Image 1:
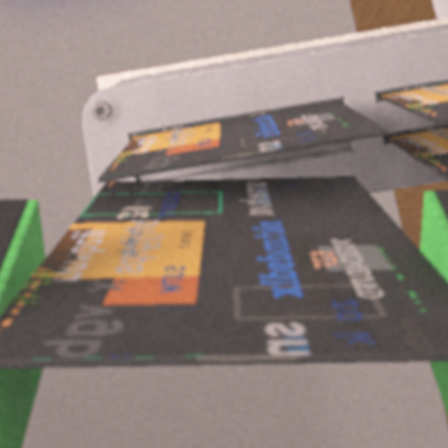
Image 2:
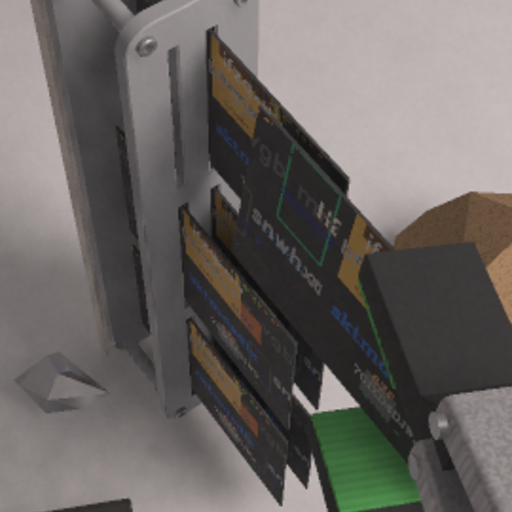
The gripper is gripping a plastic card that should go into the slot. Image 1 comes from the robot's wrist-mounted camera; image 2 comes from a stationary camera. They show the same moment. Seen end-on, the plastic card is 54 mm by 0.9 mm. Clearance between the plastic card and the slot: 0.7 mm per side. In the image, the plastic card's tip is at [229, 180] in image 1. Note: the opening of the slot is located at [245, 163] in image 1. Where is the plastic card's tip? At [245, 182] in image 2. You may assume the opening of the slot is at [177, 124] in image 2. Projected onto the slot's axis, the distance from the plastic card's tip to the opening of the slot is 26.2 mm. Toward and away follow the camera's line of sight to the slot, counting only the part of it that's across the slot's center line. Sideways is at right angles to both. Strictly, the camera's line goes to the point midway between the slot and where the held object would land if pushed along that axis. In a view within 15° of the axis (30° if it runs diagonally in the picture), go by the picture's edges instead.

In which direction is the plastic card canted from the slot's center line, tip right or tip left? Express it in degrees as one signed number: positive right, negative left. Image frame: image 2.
0
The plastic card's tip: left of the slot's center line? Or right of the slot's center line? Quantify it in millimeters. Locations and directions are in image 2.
3.0 mm right
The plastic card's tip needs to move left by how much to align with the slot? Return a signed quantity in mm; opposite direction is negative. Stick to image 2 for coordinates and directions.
3.0
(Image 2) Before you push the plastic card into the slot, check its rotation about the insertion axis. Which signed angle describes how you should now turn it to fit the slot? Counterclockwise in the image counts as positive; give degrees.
+8°
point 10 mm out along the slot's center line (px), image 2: [200, 150]
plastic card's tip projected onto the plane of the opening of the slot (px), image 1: [229, 159]
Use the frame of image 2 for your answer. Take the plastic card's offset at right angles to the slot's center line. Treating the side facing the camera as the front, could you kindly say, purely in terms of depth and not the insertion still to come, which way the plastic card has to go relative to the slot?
Toward the back
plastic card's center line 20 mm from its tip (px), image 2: [295, 241]
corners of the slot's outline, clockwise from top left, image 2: [168, 52], [177, 47], [185, 185], [178, 189]
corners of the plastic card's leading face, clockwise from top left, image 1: [112, 181], [347, 175], [347, 179], [112, 185]
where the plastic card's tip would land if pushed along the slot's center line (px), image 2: [183, 111]
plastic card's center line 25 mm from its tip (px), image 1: [230, 208]
